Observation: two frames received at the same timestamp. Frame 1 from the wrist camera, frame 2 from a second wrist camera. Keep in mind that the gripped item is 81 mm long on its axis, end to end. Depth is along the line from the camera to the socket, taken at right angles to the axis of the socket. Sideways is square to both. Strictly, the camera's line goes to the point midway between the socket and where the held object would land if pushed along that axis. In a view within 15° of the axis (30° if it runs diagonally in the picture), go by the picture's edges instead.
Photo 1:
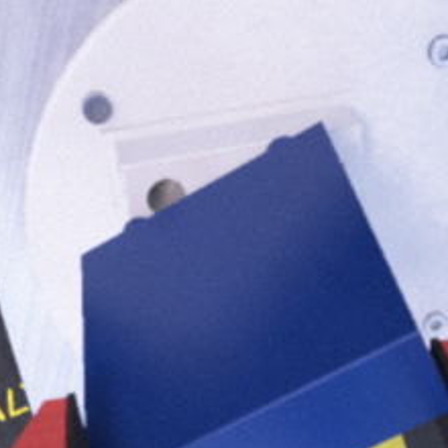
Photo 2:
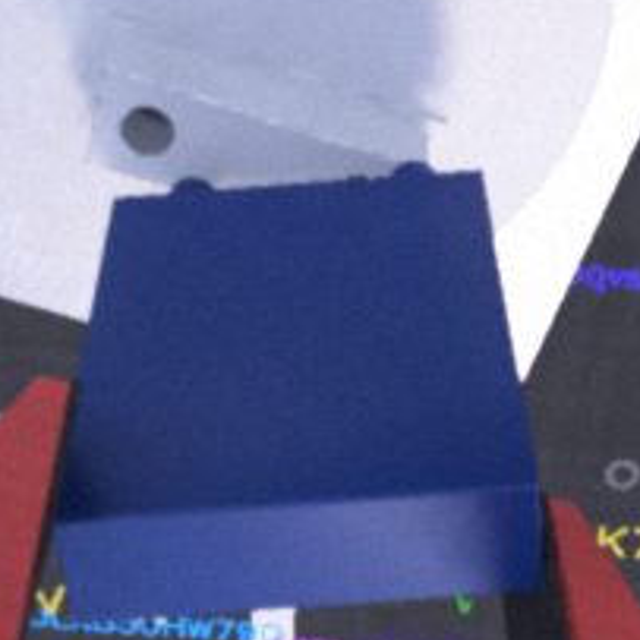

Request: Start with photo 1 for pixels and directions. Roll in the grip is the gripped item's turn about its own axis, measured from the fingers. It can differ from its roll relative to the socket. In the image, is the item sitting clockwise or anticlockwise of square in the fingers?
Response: anticlockwise
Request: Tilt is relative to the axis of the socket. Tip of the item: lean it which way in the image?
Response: Left
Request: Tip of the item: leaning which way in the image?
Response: Right
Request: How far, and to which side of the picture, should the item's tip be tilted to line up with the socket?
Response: 5° to the left
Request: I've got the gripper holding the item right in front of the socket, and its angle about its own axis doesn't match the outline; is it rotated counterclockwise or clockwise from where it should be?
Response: It's rotated 22° counterclockwise from where it should be.
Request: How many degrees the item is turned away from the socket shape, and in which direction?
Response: 22° counterclockwise
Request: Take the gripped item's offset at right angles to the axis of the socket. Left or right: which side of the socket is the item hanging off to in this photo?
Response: left
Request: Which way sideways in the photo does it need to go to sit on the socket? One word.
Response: right
